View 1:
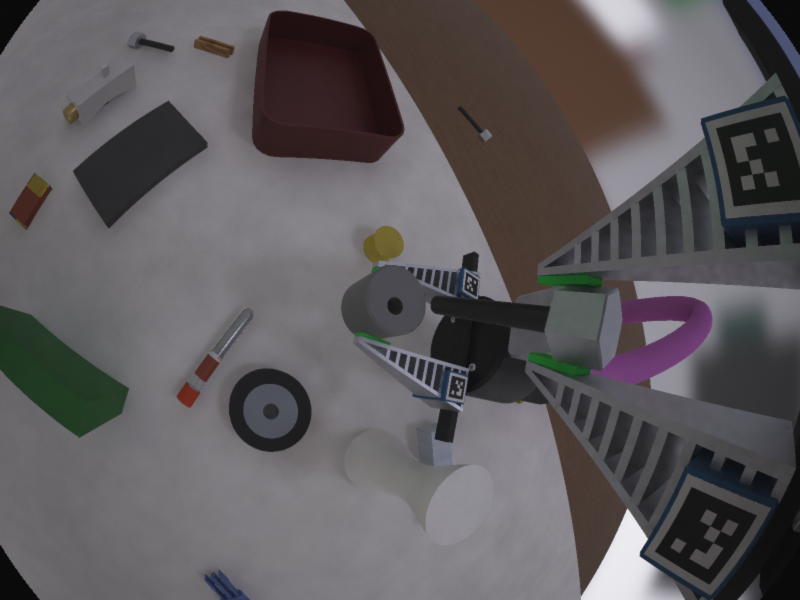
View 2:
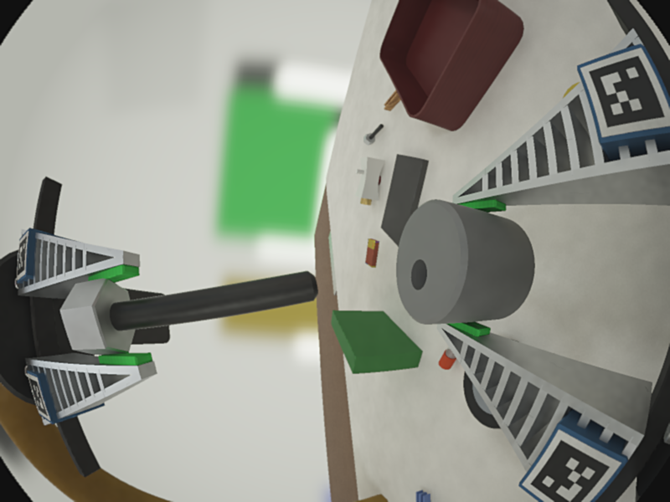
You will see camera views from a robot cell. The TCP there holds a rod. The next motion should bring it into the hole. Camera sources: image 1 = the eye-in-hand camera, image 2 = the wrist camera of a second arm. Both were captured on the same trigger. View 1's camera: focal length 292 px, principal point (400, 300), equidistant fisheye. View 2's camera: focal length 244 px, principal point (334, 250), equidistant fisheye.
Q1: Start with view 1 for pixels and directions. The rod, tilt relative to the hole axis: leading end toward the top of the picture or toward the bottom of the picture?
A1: Up
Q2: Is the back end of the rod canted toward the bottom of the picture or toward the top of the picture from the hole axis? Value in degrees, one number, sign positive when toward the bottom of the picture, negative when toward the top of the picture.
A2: 15
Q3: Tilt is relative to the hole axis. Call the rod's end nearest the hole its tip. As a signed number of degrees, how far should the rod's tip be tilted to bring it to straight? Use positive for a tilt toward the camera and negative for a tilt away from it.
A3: +5°
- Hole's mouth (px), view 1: (395, 305)
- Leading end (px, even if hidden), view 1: (435, 304)
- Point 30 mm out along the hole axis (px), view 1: (437, 291)
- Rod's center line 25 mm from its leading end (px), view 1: (485, 311)
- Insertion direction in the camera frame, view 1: [-0.54, 0.20, 0.82]
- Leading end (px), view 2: (315, 284)
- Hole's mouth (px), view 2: (418, 274)
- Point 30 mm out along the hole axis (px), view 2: (306, 265)
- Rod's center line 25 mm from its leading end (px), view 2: (209, 303)
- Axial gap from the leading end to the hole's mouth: 0.0277 m
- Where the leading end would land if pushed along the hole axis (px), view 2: (420, 290)
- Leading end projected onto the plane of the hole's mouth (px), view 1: (397, 315)
